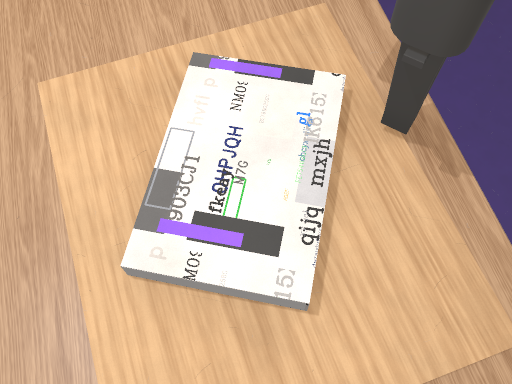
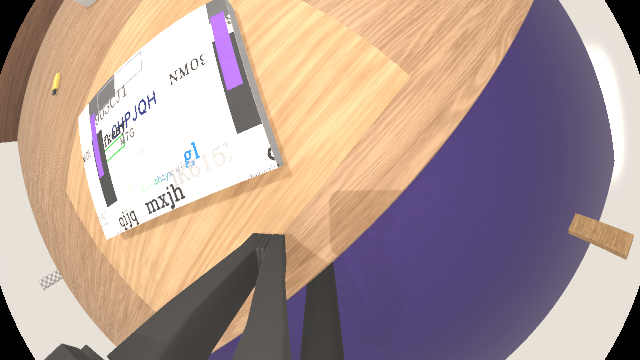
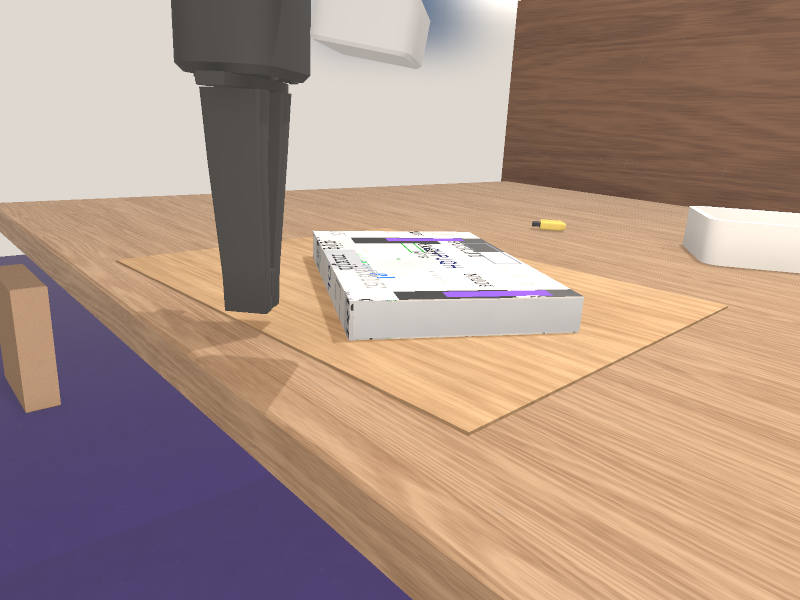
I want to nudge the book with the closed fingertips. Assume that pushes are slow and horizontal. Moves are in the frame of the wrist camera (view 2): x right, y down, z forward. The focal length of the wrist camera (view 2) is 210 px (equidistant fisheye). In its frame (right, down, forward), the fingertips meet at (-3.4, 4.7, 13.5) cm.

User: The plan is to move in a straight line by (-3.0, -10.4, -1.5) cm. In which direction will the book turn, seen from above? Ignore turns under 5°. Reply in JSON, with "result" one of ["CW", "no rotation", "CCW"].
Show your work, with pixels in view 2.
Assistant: The push goes from (269, 249) to (222, 94).
In view 2, it goes mostly up.
The center of mass is at (143, 131).
The push's line passes right of the center of mass.
Pushing up, right of the center of mass, turns it counterclockwise.
Answer: {"result": "CCW"}

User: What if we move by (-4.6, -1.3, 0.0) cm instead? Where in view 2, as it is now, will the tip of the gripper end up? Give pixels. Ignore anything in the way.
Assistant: (209, 228)
